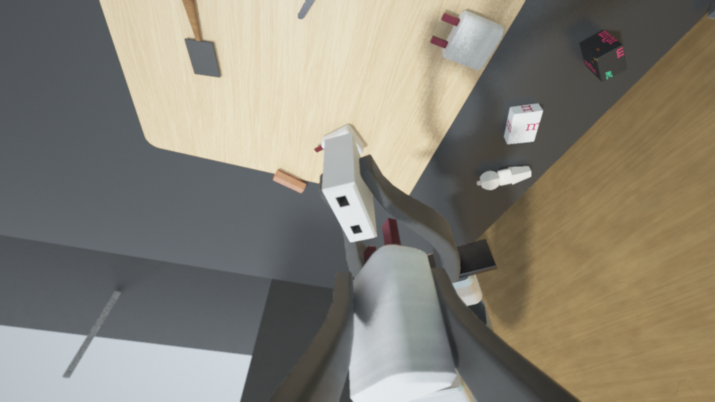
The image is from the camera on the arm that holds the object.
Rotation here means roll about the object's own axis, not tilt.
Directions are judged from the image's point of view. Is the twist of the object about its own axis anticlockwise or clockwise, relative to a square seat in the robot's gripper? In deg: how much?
Clockwise, 22.7 deg

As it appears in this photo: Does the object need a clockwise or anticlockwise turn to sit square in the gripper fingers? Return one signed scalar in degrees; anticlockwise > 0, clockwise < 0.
22.7
